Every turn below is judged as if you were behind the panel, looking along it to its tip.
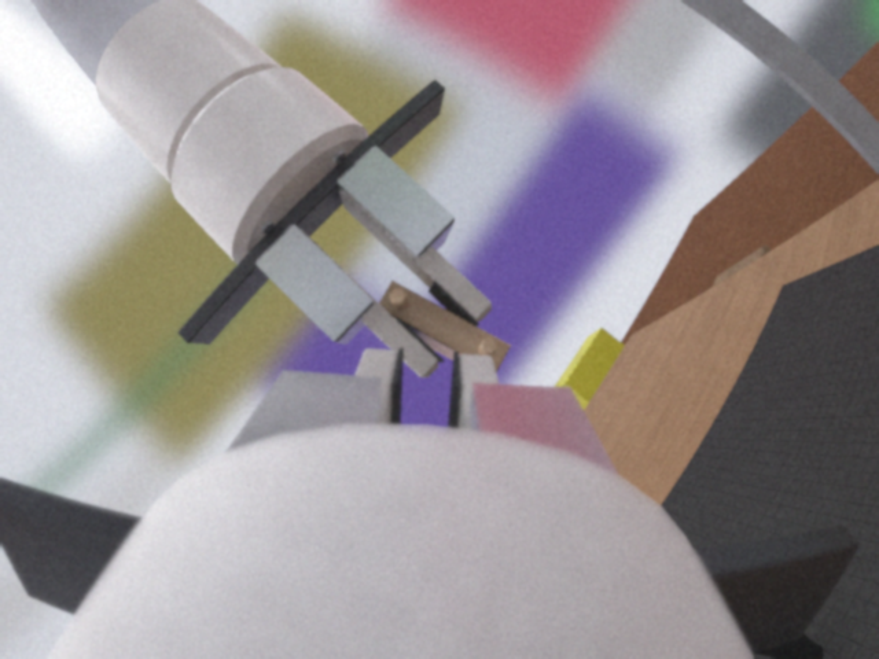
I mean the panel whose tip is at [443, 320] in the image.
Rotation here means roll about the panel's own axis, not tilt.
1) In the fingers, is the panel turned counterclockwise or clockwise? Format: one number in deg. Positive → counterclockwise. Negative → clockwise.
-14
